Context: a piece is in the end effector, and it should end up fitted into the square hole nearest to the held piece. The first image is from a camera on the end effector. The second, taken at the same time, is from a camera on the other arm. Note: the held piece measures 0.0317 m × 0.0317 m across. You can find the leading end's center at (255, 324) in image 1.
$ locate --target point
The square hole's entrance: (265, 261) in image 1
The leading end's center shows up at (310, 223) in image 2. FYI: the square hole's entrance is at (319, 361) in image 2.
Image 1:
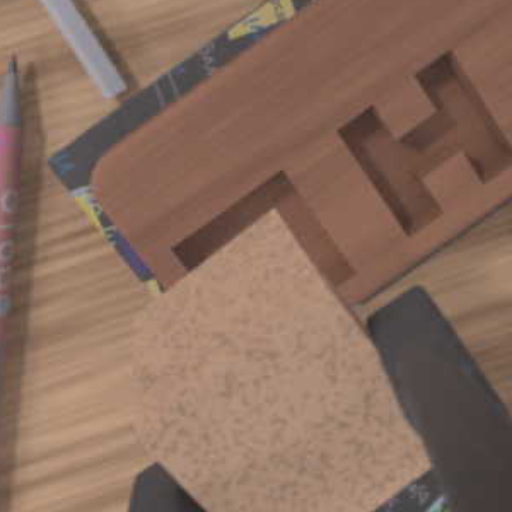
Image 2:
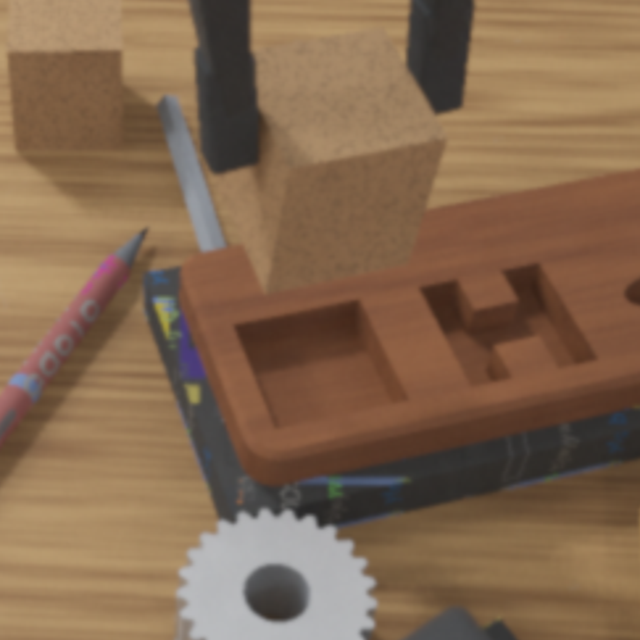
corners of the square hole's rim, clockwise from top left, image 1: (170, 248), (282, 169), (356, 273), (249, 349)
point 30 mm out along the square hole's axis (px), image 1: (284, 309)
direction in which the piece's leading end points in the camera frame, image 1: [-0.15, -0.25, 0.96]
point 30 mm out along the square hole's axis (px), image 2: (334, 273)
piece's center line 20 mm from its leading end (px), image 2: (324, 156)
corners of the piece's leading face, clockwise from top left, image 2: (216, 183), (351, 157), (408, 264), (265, 294)
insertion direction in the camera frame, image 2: [0.00, 0.61, 0.79]
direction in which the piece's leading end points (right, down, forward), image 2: [-0.04, 0.56, 0.82]
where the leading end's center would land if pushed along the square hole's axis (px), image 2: (291, 347)
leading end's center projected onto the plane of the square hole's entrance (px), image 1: (235, 255)
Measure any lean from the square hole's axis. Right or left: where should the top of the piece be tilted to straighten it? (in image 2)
left
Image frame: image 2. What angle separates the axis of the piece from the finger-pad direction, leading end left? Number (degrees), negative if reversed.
+5.9
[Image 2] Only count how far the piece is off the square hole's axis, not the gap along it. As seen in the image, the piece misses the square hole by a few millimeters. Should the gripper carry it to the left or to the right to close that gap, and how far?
To the right, 7 mm
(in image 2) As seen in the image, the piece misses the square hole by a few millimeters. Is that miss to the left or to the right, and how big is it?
To the left, 7 mm
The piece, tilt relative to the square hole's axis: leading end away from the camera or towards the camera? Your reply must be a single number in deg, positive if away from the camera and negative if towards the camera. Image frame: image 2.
+3.0
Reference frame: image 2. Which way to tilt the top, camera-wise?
Away from the camera.
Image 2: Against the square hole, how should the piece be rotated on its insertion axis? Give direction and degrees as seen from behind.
Clockwise 1.8°
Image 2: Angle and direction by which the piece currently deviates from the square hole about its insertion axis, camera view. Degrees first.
1.8° counterclockwise
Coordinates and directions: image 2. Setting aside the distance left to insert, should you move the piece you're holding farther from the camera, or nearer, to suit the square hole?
Nearer
